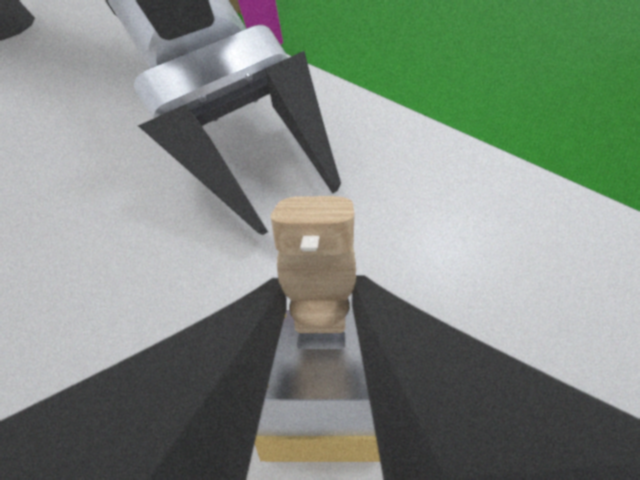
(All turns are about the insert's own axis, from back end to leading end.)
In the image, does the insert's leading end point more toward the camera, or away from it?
away
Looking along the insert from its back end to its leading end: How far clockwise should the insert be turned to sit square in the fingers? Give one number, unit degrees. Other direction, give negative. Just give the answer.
-3
